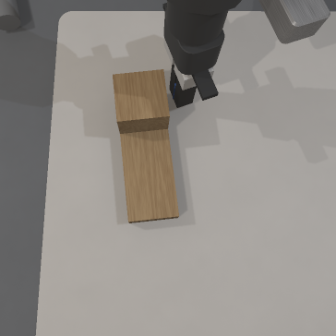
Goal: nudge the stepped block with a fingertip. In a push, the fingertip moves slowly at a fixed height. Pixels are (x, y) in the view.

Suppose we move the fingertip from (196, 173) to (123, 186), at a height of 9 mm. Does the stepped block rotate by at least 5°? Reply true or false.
true
